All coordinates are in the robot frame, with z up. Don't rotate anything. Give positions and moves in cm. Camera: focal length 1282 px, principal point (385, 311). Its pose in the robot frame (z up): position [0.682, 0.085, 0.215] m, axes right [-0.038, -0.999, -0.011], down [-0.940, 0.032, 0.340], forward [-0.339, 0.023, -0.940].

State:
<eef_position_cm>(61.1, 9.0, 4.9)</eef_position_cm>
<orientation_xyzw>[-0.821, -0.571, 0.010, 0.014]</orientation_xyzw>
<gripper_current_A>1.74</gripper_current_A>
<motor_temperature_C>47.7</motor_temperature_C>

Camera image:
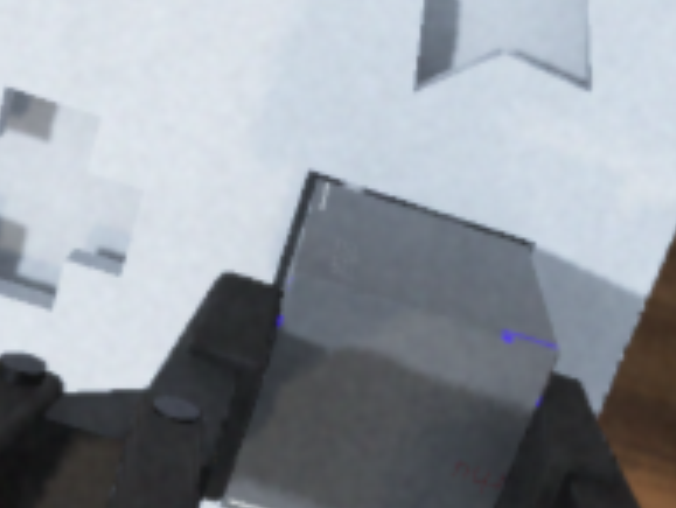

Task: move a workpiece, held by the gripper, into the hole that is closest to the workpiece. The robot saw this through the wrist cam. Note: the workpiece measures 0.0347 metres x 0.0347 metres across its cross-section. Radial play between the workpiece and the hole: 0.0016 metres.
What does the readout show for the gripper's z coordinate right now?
4.9
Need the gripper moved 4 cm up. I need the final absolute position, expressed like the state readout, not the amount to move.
(61.1, 9.0, 8.9)
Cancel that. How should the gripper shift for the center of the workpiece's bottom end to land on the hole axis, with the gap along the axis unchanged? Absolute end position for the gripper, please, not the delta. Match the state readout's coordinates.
(61.0, 9.1, 4.9)
